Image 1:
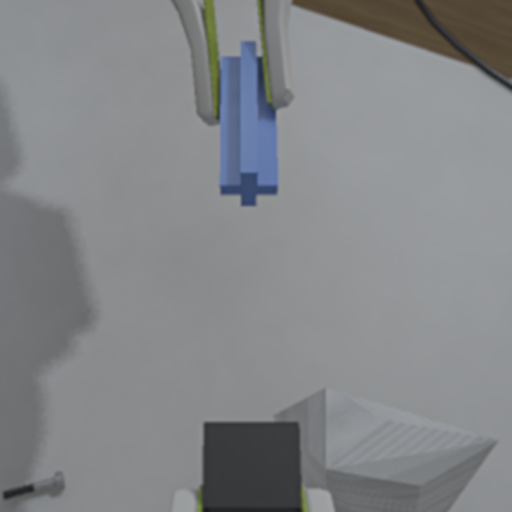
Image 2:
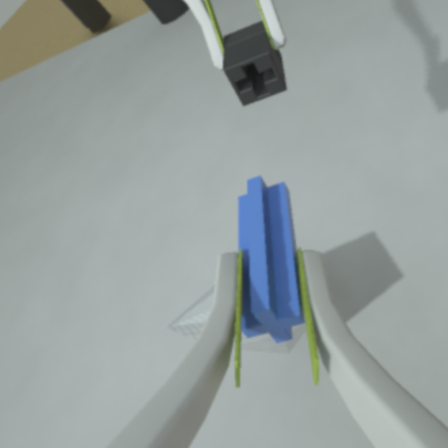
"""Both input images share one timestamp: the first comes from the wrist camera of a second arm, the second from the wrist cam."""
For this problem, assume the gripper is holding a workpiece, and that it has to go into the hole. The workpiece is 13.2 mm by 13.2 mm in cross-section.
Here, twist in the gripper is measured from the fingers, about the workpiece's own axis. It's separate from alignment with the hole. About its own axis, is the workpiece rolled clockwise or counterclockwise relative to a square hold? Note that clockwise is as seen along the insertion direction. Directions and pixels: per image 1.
Counterclockwise
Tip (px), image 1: (248, 191)
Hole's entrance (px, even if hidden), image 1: (250, 431)
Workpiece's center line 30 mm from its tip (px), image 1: (248, 86)
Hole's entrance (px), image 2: (255, 80)
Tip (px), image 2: (263, 192)
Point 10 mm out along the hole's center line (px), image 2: (256, 96)
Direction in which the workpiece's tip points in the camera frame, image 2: [-0.04, -0.61, 0.79]
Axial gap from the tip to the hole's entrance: 55.1 mm
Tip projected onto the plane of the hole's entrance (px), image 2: (255, 80)
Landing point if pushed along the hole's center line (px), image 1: (250, 431)
